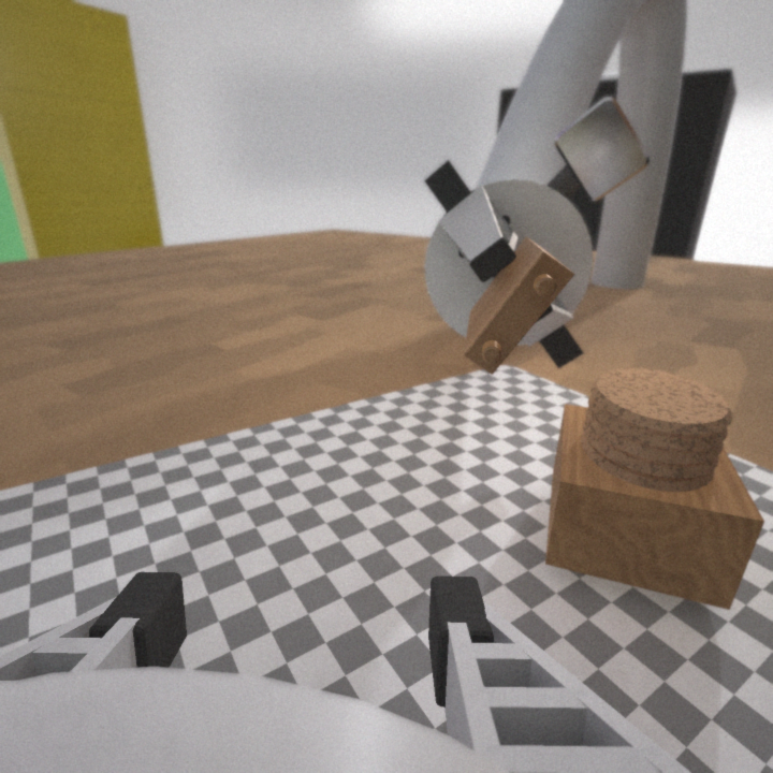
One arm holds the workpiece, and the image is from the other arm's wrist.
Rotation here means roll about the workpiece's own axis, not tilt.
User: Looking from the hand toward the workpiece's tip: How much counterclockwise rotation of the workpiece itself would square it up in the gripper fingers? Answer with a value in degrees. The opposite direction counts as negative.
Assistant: 18
